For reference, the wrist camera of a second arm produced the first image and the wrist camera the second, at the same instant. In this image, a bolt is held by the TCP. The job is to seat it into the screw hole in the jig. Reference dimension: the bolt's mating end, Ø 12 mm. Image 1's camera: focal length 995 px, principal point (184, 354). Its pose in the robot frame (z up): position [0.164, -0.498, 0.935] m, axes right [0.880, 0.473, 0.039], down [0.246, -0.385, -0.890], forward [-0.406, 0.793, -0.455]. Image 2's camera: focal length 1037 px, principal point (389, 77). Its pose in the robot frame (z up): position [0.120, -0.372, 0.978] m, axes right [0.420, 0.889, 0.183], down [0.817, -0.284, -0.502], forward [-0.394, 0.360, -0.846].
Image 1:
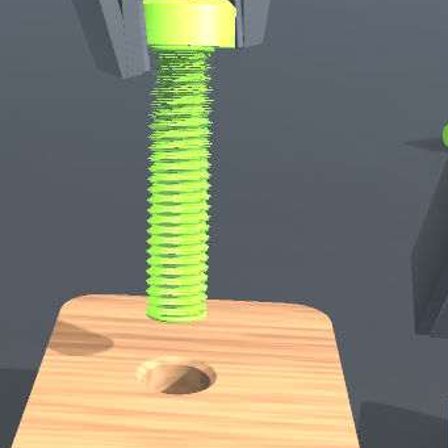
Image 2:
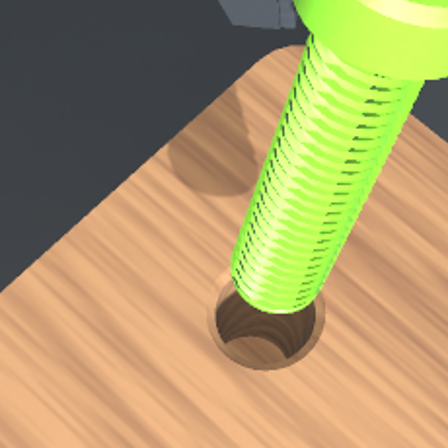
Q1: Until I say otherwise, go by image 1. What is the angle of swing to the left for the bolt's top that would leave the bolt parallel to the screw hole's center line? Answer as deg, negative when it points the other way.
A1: -1

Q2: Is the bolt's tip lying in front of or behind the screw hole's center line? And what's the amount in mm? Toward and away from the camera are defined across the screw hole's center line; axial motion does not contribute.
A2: Behind, 0.8 mm

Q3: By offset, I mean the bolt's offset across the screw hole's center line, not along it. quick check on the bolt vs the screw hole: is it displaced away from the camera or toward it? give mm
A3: away from the camera, 0.8 mm

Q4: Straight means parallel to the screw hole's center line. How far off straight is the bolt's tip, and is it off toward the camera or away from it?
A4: 12°, toward the camera

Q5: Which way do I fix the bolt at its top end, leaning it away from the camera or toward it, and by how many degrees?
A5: Toward the camera, 12°

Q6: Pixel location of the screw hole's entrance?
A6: (176, 374)

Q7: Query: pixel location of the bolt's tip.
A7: (176, 316)

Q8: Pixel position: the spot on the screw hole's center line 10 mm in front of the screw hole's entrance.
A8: (178, 329)

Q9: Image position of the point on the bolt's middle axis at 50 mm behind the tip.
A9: (182, 44)

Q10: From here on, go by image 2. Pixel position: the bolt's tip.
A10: (276, 272)

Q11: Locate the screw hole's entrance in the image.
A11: (266, 310)

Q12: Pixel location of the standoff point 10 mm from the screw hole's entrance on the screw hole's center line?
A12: (273, 286)

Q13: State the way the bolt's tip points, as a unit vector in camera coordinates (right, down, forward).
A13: [-0.29, 0.63, 0.72]

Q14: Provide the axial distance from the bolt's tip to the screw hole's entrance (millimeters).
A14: 12.3 mm

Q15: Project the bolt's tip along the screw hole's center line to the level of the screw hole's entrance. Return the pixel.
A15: (267, 304)

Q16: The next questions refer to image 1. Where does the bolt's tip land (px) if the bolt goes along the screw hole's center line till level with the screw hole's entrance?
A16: (174, 372)

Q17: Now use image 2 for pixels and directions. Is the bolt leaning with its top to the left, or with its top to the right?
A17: Top to the right

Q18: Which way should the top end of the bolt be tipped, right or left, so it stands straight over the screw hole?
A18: It should be tipped left.
